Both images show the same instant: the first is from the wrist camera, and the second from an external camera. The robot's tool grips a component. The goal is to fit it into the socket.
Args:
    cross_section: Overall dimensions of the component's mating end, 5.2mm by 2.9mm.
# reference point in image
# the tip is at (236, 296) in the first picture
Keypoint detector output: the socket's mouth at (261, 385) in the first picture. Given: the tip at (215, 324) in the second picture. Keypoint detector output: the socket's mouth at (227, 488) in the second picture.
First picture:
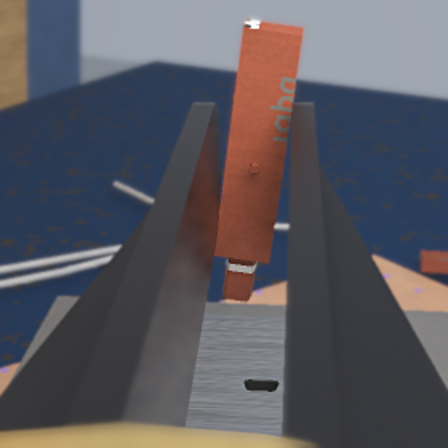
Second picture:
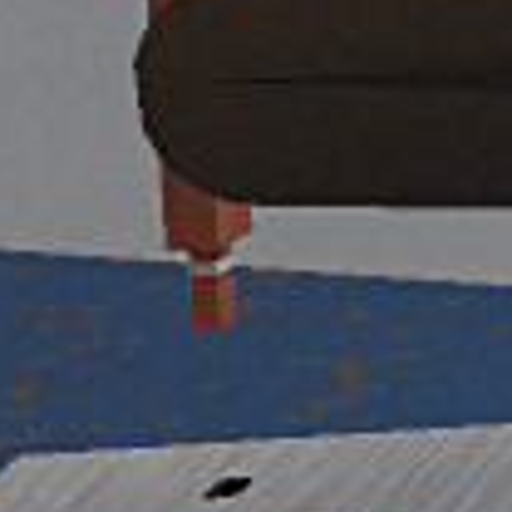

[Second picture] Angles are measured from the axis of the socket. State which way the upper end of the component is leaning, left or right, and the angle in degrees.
Right, 6 degrees
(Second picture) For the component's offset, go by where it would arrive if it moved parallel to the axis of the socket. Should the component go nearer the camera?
No
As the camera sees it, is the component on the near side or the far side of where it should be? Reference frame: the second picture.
the near side
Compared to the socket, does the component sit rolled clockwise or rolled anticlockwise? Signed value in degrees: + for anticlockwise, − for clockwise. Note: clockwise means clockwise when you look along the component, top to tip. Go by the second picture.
-1
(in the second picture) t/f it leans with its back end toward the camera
false
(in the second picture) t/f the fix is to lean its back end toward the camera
true
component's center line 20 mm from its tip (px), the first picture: (251, 191)
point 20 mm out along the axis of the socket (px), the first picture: (265, 282)
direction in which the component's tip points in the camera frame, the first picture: [-0.14, 0.95, 0.26]
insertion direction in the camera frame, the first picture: [-0.04, 0.98, 0.19]
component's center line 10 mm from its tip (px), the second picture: (208, 226)
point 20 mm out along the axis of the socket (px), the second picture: (194, 301)
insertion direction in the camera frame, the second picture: [0.16, 0.96, 0.23]
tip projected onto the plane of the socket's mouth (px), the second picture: (247, 501)
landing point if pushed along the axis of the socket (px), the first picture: (233, 395)
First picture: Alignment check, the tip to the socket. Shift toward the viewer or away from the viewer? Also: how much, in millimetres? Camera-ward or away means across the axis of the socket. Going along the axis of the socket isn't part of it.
3.7 mm away
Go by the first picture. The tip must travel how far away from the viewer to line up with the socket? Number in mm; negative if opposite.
3.7
